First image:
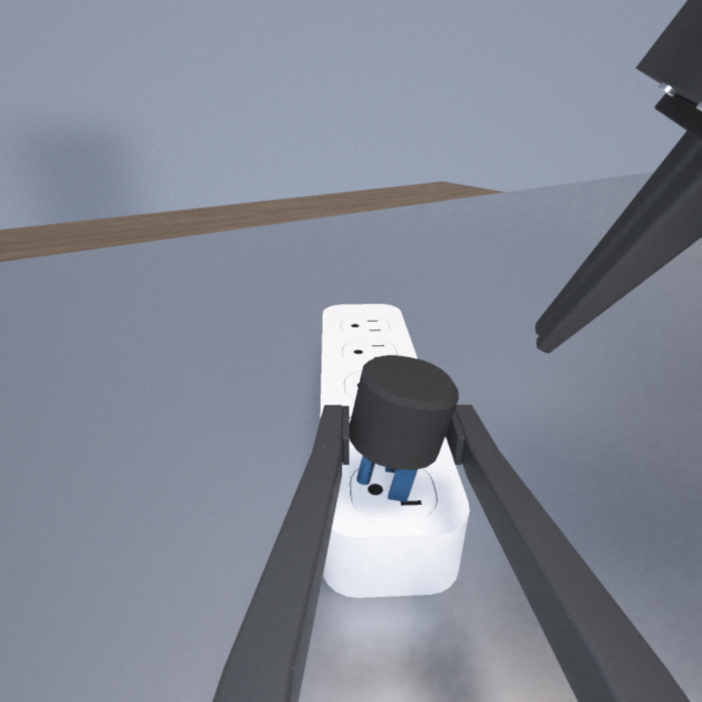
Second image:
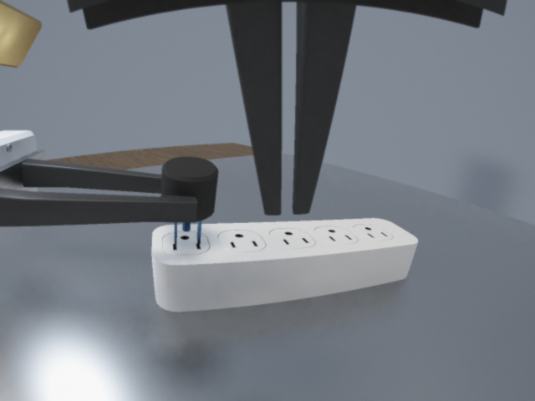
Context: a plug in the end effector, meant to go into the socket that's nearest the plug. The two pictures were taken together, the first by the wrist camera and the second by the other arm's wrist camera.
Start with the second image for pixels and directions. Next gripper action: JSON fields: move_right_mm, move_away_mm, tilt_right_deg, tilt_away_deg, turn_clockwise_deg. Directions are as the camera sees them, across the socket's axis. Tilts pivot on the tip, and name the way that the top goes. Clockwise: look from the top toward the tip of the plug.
{"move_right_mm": -0.5, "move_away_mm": -4.2, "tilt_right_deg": -2, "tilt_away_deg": 11, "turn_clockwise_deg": -3}
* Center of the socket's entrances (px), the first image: (392, 488)
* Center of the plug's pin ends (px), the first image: (380, 483)
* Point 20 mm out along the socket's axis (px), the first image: (395, 442)
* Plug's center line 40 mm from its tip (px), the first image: (409, 382)
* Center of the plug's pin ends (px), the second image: (186, 236)
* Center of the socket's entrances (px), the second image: (185, 242)
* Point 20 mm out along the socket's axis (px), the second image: (185, 208)
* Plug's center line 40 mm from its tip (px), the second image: (190, 170)
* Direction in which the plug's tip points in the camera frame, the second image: [-0.18, 0.86, 0.47]
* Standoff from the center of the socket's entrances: 2 mm
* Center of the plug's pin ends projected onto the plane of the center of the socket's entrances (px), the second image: (186, 238)
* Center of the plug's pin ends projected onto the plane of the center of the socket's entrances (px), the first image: (380, 487)

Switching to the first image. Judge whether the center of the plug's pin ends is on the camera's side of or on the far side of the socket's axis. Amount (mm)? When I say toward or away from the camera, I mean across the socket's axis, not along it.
0 mm
